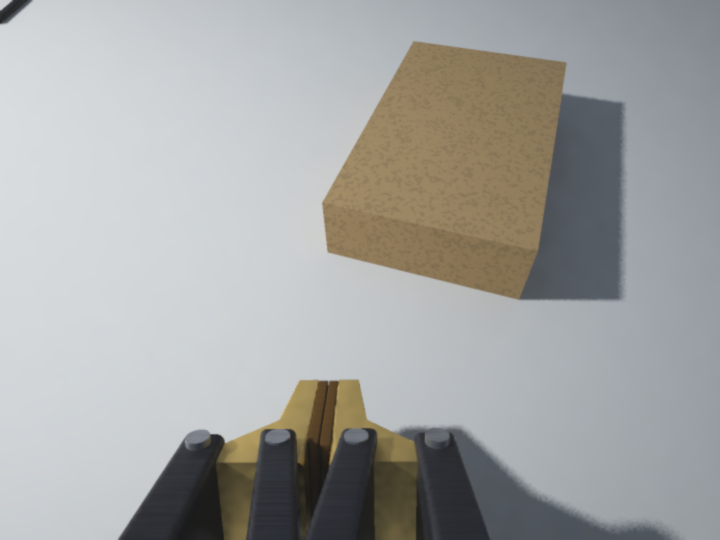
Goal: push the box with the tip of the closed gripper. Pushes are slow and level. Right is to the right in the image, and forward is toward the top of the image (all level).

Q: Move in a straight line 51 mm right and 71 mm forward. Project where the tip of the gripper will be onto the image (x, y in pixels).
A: [487, 212]

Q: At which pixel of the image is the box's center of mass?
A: [457, 149]

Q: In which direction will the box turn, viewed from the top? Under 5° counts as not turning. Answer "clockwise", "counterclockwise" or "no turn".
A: counterclockwise

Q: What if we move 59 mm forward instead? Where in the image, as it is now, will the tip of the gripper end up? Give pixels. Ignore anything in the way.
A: [337, 239]

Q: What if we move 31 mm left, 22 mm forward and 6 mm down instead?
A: [228, 351]
